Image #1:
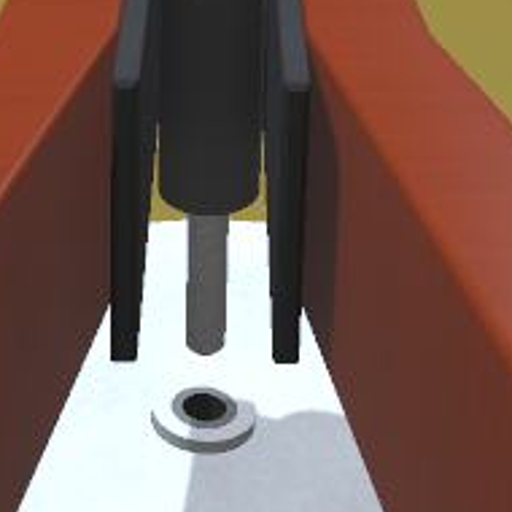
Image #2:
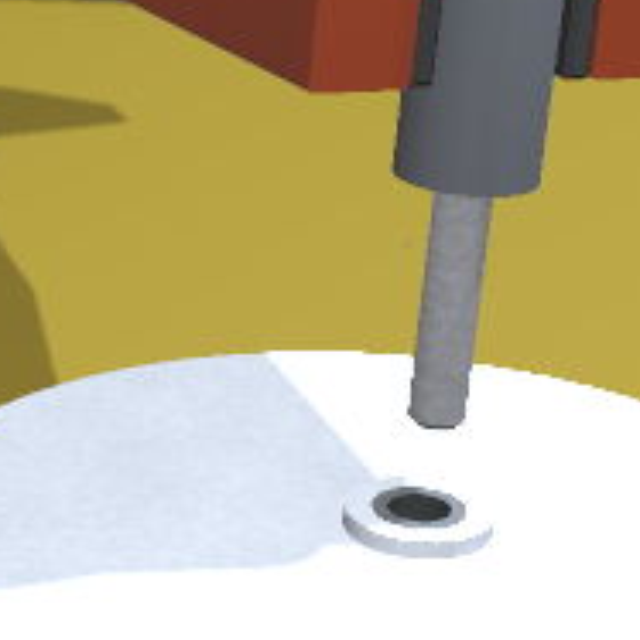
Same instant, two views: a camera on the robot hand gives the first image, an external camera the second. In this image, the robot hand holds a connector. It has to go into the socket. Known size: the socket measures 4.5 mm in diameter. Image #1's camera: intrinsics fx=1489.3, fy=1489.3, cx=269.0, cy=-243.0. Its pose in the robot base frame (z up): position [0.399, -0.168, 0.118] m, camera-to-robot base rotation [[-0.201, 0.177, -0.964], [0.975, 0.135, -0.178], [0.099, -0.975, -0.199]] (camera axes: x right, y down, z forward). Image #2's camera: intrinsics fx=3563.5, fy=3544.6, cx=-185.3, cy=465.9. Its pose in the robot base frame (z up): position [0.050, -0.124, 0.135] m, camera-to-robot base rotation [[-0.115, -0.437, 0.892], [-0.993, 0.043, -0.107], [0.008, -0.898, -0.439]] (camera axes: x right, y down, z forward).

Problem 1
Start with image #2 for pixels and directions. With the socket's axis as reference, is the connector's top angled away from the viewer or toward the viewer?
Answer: away

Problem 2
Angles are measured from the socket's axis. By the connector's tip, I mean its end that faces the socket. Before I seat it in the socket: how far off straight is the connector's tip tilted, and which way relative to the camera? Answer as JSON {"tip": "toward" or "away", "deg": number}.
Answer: {"tip": "toward", "deg": 5}

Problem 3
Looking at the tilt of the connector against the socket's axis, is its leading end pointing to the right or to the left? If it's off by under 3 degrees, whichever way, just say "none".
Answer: none
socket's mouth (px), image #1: (204, 407)
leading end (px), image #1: (205, 346)
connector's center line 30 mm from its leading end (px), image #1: (211, 75)
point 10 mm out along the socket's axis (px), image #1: (213, 318)
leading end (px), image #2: (435, 423)
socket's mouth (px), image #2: (419, 508)
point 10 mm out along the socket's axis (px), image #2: (431, 379)
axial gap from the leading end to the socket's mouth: 6.6 mm
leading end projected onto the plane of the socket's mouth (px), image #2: (427, 508)
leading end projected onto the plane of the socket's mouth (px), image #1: (199, 405)

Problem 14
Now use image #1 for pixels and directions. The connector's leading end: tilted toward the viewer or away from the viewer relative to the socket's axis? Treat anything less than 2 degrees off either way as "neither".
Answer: away

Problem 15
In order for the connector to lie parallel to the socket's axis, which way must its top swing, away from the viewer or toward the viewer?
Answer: away

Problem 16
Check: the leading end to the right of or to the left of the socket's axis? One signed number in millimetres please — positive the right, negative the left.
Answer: -0.5
